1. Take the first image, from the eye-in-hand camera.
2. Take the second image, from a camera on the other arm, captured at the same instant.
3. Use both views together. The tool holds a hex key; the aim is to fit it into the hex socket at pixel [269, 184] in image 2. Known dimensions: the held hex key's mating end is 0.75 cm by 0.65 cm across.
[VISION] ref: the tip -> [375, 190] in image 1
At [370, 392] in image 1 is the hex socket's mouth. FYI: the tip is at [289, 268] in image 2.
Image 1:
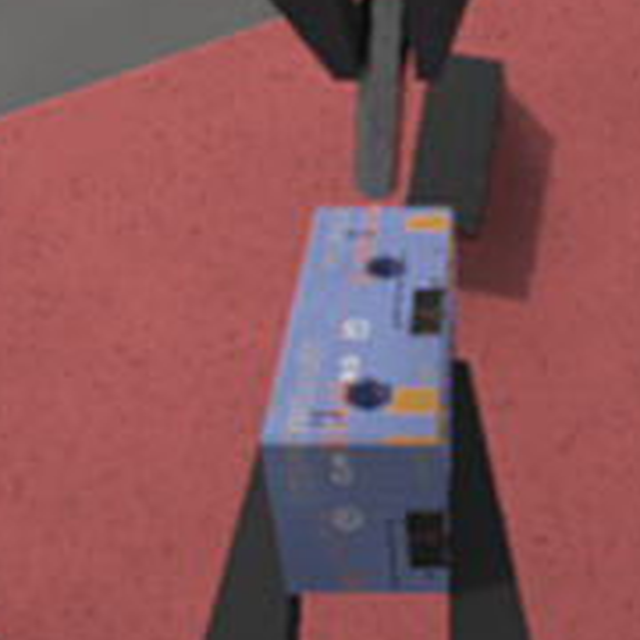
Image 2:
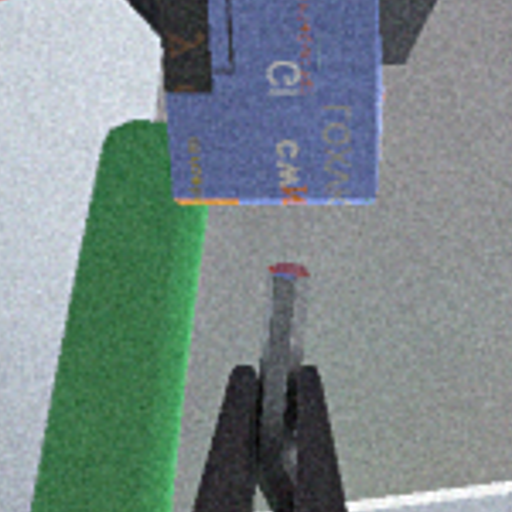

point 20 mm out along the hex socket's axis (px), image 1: [359, 283]
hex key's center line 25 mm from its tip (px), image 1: [384, 38]
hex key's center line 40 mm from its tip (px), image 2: [271, 475]
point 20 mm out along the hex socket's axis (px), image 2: [275, 318]
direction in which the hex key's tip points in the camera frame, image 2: [0.12, -0.92, -0.37]
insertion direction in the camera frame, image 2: [0.00, -0.93, -0.37]
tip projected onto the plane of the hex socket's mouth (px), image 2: [284, 144]
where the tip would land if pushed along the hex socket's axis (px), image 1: [383, 299]
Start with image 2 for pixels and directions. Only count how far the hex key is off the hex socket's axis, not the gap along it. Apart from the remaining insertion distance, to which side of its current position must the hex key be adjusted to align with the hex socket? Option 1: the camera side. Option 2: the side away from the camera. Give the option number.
1
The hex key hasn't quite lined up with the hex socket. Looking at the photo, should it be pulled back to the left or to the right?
It should be pulled back to the left.
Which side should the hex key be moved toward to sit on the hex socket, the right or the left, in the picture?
left
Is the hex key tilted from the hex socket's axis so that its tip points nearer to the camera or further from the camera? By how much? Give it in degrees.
nearer, 1 deg
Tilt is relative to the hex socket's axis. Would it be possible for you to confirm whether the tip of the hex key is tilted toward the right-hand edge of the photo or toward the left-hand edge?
It is tilted toward the right-hand edge.
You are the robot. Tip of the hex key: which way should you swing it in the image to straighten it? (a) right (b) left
b
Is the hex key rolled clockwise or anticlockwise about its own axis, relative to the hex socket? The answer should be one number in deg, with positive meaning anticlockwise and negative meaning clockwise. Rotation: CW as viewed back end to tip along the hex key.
-23
